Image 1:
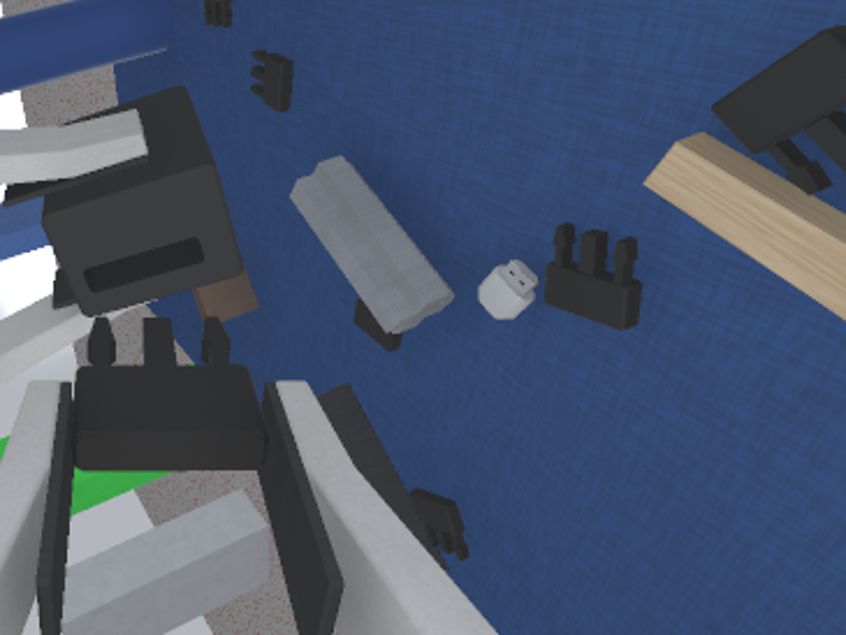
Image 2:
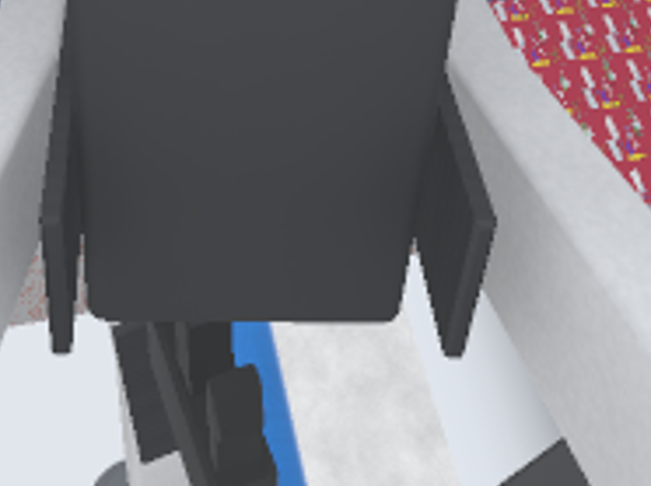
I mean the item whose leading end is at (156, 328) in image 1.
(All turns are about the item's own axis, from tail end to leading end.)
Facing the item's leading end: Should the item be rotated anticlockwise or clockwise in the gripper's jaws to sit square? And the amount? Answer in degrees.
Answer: 0°
